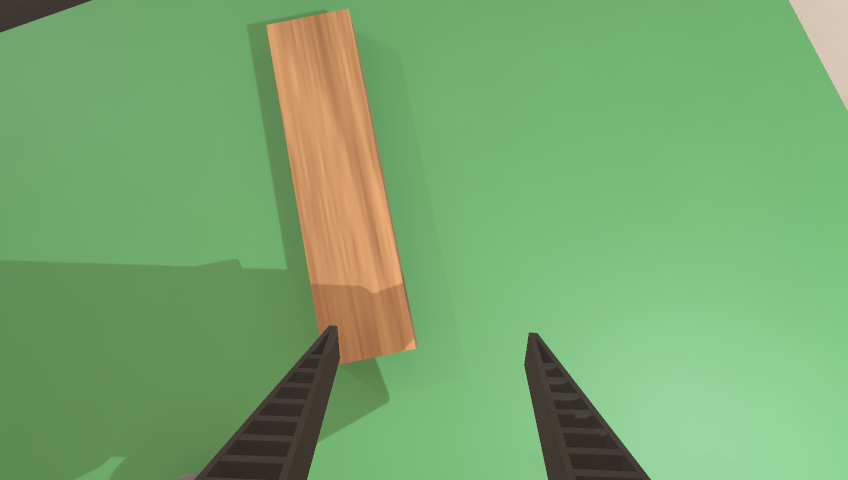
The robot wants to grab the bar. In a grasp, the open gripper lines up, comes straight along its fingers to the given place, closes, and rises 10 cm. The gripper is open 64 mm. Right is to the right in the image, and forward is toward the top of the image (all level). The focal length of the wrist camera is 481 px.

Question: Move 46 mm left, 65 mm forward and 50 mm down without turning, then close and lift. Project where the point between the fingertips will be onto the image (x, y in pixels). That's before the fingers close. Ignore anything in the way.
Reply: [332, 193]

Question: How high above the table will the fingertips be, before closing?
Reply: 20 mm

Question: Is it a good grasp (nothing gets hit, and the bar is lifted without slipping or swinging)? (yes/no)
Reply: yes

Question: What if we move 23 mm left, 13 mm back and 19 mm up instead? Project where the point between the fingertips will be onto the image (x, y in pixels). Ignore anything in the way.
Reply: [354, 393]

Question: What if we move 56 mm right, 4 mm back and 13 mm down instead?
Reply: [586, 354]
